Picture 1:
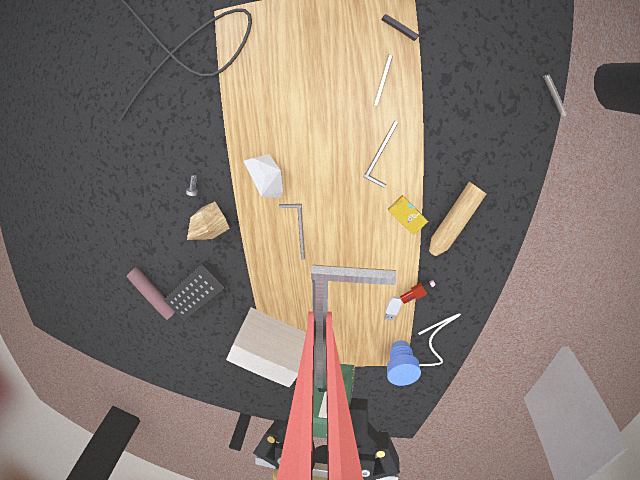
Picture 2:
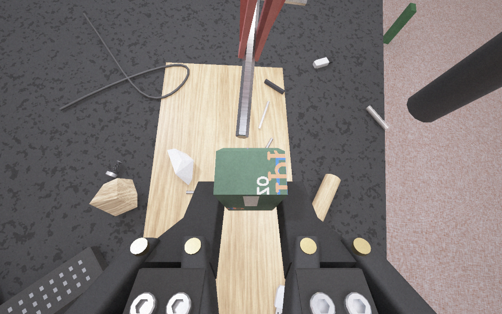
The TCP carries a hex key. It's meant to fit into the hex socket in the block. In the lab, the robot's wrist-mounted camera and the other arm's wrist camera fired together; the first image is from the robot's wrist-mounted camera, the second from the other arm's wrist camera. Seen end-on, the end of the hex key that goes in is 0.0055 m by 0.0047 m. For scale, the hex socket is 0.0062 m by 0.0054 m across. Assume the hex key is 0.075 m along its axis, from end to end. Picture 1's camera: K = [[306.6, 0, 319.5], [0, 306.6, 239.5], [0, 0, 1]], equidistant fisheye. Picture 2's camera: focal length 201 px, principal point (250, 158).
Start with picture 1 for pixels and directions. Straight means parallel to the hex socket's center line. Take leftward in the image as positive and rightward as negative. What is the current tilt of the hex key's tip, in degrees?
1.9°

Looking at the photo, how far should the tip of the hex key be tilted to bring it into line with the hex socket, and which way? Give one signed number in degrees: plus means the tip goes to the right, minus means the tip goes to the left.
1.9°

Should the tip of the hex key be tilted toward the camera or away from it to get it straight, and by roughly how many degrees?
Toward the camera, 11.1°

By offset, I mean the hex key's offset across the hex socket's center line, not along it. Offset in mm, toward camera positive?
6.5 mm

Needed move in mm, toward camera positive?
-6.5 mm

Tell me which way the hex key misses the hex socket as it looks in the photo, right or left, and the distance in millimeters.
Left, 1.3 millimeters

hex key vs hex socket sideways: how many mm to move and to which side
1.3 mm, right

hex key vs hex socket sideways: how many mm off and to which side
1.3 mm, left
